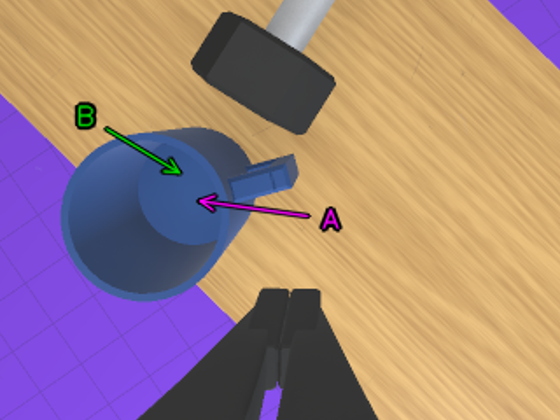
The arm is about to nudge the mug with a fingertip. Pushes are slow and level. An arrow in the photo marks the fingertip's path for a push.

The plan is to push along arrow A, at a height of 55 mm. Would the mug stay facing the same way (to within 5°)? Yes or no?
Yes
